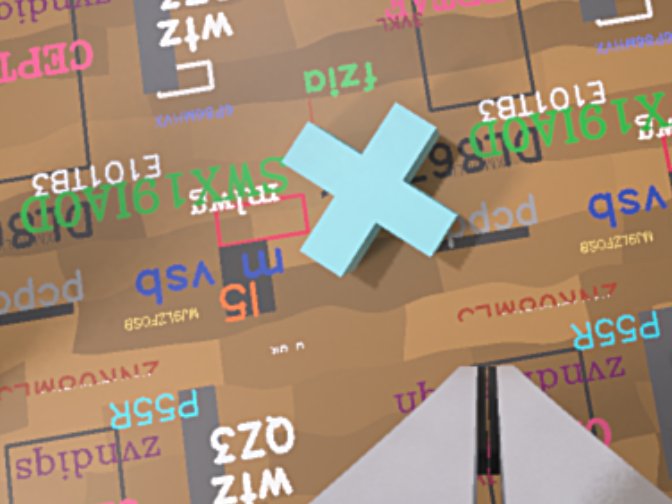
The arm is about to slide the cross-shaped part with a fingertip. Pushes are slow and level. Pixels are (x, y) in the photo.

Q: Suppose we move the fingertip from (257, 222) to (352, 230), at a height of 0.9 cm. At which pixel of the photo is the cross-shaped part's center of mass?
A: (374, 189)

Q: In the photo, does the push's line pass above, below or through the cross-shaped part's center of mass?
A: Below it

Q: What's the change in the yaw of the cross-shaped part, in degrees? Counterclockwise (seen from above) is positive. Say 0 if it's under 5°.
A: 30
